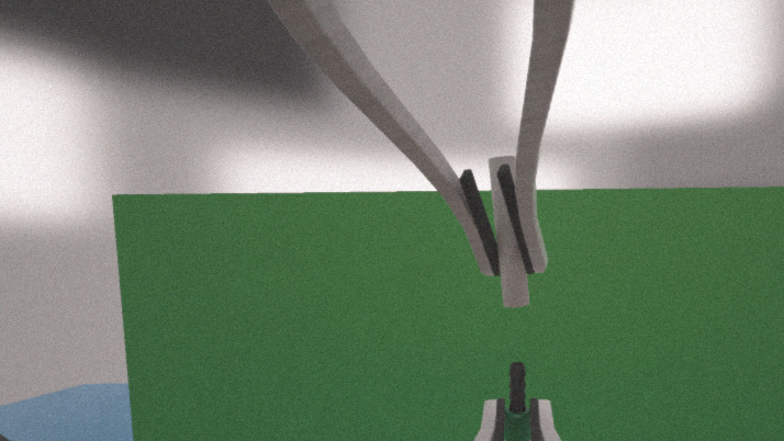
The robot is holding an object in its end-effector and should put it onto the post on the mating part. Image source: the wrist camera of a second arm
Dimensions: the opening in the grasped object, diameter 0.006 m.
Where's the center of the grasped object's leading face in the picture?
(516, 305)

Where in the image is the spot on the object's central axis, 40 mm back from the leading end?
(503, 173)

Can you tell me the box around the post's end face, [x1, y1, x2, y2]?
[510, 361, 524, 366]

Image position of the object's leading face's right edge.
(529, 303)

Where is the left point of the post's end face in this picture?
(510, 364)

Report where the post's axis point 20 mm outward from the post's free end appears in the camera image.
(517, 302)

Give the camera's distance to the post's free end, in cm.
14.5 cm

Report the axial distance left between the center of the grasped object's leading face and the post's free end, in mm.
19 mm

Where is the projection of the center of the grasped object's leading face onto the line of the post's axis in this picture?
(517, 306)

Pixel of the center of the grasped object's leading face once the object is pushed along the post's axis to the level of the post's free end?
(516, 362)

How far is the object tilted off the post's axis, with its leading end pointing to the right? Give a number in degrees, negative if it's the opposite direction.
6

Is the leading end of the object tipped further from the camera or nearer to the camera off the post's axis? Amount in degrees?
0°

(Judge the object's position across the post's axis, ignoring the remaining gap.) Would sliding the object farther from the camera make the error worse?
Yes

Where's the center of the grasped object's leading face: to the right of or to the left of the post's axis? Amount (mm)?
0 mm
